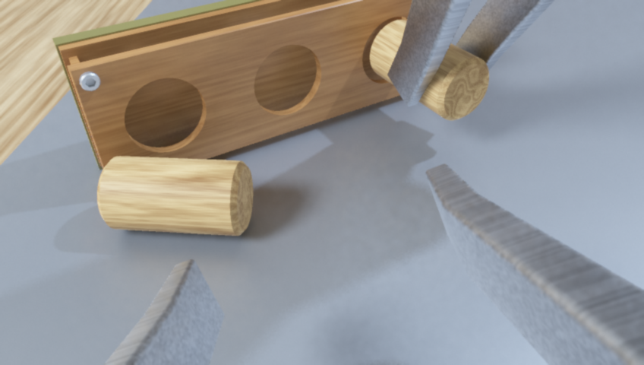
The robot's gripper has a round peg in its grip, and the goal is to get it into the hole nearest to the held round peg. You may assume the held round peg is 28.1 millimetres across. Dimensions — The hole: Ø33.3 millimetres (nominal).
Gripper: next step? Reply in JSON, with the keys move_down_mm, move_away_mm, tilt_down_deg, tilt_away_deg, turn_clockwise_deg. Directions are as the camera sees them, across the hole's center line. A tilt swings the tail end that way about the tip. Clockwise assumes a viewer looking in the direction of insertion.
{"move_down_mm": 1.5, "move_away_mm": 1.2, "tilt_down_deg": 1, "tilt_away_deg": -1, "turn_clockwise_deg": 0}
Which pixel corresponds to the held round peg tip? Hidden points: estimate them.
(391, 47)
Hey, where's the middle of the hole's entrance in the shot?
(391, 51)
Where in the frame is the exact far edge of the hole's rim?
(412, 63)
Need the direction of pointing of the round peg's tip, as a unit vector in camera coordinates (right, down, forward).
[-0.51, -0.52, 0.69]
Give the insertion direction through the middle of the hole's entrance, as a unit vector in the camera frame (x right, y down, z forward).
[-0.49, -0.52, 0.69]
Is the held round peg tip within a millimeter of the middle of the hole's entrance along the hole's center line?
yes
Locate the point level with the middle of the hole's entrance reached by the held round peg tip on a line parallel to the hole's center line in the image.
(391, 47)
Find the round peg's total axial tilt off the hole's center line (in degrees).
1
